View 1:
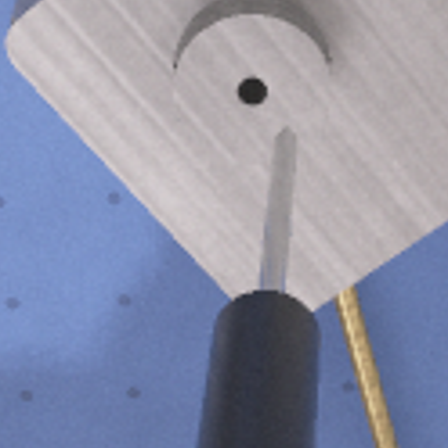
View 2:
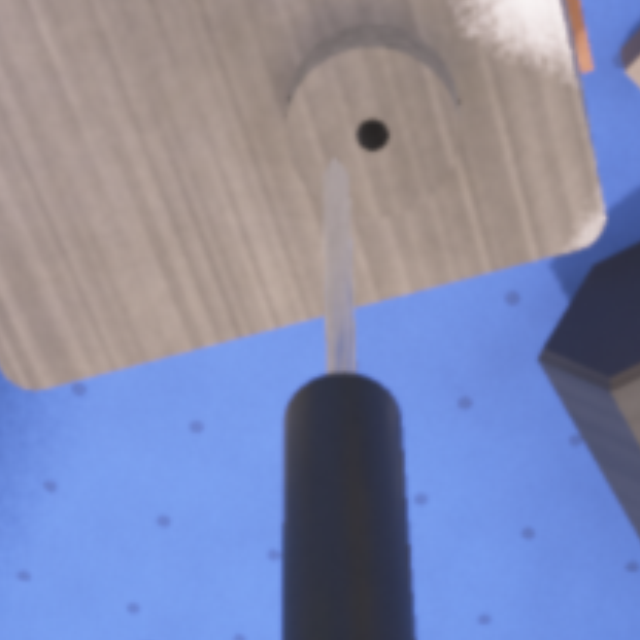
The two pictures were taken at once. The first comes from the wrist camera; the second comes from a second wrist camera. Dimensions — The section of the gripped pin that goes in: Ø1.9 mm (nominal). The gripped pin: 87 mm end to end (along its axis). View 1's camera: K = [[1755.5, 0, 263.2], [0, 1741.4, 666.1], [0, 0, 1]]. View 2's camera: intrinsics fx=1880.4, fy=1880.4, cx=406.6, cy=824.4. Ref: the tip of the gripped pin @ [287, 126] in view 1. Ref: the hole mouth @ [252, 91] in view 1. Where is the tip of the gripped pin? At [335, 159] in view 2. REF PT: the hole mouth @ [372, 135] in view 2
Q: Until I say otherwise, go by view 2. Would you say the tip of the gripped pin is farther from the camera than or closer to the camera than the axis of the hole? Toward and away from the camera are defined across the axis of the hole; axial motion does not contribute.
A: Closer
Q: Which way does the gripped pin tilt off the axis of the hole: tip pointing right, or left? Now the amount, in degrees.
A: Left, 2 degrees
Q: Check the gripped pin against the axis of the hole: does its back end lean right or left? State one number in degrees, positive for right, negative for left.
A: +2
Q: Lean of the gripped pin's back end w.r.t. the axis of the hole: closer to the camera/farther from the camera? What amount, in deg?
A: Farther, 3 degrees
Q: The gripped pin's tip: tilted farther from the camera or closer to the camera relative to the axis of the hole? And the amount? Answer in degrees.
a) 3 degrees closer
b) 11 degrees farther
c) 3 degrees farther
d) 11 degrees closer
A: a
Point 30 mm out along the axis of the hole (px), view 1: [251, 282]
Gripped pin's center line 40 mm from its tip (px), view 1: [260, 398]
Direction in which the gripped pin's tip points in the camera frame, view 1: [0.05, -0.66, 0.75]
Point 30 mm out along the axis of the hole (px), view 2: [368, 335]
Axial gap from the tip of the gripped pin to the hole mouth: 6.4 mm
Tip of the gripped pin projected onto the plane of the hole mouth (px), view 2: [337, 121]
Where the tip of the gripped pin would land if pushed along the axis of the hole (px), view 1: [286, 90]
